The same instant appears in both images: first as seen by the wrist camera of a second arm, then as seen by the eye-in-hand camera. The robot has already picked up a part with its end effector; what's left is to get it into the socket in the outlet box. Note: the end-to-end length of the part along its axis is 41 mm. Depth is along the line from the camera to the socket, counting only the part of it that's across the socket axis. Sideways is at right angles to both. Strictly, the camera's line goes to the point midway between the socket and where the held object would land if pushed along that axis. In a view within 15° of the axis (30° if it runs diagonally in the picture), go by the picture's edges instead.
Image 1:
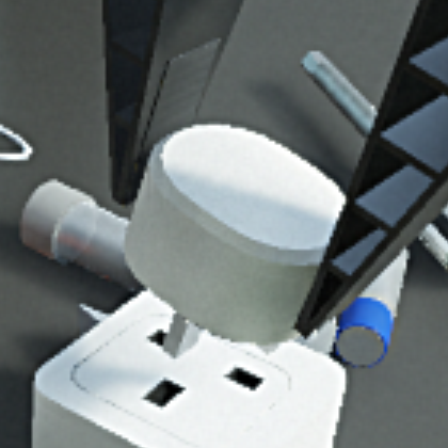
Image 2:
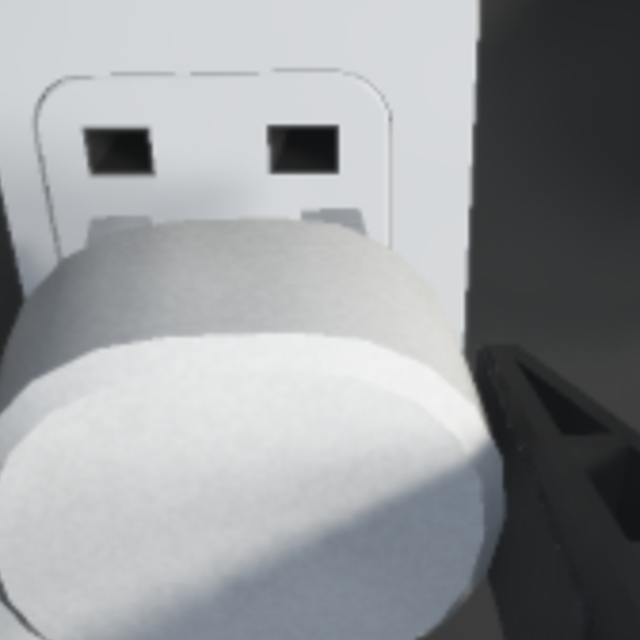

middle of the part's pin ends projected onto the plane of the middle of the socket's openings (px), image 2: (252, 245)
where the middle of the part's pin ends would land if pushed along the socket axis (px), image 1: (191, 390)
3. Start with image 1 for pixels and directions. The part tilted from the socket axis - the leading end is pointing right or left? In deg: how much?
left, 10°
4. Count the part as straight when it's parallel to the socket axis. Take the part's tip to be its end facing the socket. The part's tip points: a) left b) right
a
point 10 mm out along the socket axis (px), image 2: (200, 263)
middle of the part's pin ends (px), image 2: (229, 307)
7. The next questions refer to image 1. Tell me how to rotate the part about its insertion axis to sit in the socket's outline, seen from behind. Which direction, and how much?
Counterclockwise, 3 degrees
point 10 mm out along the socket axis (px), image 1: (186, 342)
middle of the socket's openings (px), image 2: (216, 225)
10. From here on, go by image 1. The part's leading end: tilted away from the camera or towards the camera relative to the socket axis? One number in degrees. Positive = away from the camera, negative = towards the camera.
5
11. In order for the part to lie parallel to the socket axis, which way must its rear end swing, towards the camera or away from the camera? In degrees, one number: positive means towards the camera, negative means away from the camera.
-5
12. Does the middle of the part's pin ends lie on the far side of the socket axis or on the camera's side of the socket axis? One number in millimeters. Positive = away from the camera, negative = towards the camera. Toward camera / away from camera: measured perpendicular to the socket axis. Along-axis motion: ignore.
-4.3
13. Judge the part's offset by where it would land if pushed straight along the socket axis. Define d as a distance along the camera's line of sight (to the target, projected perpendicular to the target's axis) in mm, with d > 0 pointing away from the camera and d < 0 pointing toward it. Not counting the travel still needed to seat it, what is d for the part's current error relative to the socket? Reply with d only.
-4.3
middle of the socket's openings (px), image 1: (182, 377)
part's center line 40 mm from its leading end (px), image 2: (237, 531)
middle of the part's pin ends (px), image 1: (198, 334)
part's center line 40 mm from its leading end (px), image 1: (254, 190)
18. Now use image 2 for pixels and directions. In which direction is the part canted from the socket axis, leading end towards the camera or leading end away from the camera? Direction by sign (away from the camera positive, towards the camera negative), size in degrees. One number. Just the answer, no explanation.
6
